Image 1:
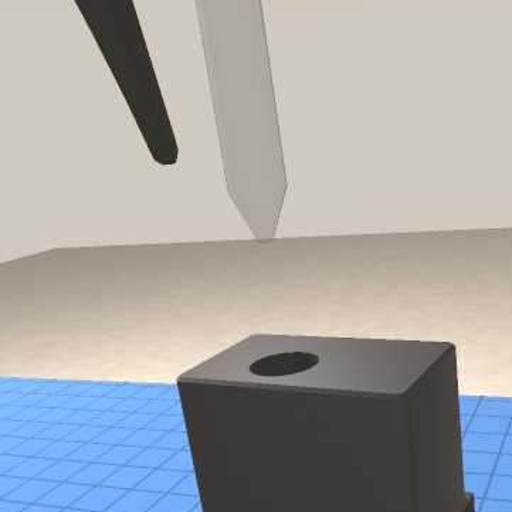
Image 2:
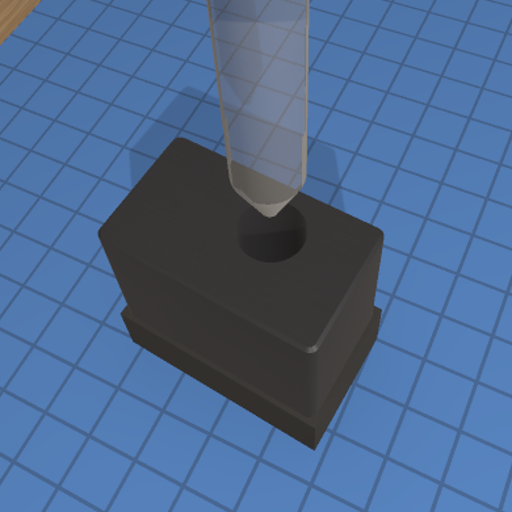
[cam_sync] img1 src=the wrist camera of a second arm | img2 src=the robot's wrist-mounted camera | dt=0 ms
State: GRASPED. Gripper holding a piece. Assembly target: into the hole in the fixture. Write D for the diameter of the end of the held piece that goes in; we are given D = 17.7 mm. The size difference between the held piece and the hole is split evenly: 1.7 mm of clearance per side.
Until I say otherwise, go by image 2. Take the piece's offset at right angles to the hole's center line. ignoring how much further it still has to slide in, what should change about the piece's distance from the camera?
make it farther
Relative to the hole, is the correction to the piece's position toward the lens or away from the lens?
Away from the lens
